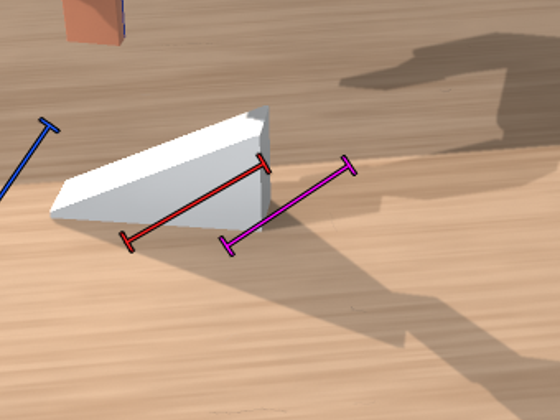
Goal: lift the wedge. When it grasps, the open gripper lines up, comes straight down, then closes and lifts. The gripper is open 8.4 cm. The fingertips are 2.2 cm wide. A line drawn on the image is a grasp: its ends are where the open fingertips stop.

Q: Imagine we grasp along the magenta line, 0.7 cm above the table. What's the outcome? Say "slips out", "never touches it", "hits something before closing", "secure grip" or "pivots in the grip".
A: slips out
